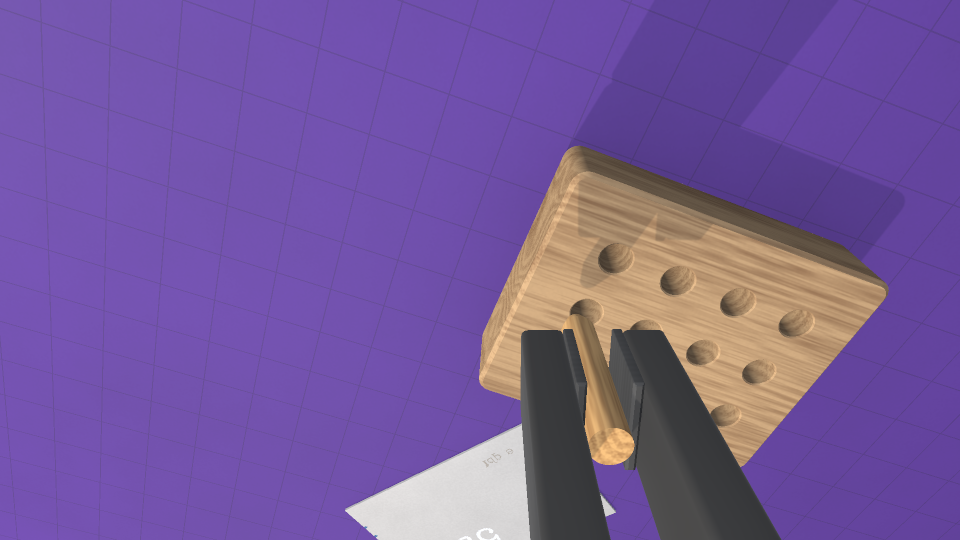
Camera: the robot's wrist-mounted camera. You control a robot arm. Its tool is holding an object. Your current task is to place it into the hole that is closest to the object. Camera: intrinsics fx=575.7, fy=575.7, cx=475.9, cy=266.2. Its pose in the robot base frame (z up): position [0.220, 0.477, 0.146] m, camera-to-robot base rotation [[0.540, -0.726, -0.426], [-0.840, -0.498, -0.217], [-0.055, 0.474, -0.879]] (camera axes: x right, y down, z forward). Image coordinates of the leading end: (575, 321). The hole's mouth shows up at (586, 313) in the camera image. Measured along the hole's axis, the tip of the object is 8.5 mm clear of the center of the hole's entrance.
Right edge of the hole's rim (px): (602, 310)
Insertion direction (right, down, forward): [0.05, -0.47, 0.88]
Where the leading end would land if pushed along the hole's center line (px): (572, 303)
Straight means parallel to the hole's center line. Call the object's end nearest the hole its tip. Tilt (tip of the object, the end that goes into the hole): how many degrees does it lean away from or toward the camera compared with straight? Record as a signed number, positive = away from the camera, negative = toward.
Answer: 6°
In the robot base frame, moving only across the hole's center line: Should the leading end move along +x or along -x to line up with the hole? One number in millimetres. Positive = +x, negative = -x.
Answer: 0
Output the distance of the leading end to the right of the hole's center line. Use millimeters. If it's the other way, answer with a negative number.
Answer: -3
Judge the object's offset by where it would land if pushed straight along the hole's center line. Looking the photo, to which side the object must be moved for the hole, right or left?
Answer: Right
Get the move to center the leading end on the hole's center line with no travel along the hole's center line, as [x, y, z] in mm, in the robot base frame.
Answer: [-0.4, -4.9, 0.0]
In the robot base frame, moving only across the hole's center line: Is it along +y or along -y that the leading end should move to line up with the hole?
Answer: -y
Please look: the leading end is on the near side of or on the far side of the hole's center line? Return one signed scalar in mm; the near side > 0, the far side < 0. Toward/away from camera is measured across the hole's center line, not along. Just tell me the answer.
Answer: 4
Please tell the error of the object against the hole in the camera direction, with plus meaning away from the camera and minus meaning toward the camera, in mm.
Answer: -4 mm
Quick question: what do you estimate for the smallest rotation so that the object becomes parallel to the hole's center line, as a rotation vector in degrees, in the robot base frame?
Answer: [2, -6, 0]
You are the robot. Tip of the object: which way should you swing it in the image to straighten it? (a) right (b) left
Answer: a
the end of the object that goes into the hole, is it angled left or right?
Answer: left
